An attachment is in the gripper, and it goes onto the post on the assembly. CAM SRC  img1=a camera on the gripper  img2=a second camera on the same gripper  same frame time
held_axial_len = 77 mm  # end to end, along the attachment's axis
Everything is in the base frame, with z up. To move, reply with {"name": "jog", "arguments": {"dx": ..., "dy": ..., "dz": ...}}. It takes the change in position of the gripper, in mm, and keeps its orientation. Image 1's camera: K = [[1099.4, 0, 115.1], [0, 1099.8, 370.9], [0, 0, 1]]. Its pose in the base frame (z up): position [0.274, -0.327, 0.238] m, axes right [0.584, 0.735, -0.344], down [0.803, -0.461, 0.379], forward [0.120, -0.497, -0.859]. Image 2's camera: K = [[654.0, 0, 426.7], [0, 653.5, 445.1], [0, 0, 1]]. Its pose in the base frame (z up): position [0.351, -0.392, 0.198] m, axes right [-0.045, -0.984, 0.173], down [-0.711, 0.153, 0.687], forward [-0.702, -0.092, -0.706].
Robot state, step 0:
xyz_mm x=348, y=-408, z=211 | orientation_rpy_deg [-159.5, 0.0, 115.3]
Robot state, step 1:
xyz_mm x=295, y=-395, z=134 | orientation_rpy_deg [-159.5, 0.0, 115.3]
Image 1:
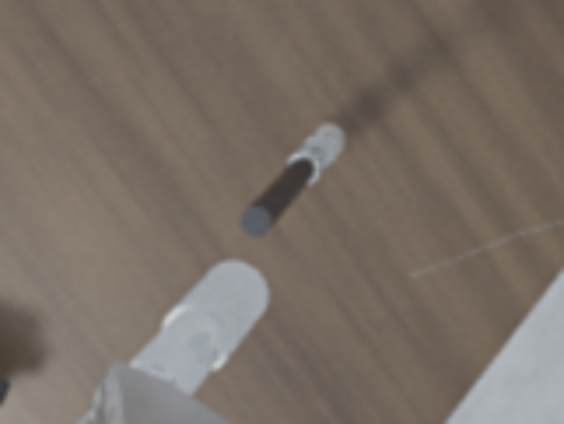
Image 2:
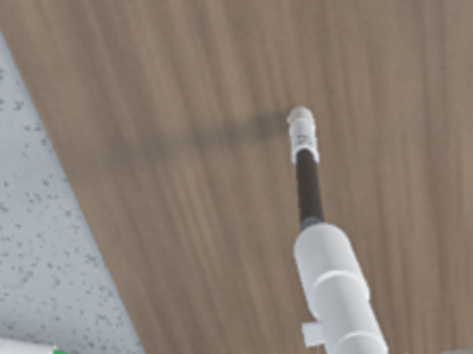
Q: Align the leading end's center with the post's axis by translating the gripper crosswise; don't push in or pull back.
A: {"name": "jog", "arguments": {"dx": -5, "dy": 2, "dz": 0}}

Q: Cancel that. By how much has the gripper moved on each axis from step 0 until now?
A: x=-53, y=13, z=-77
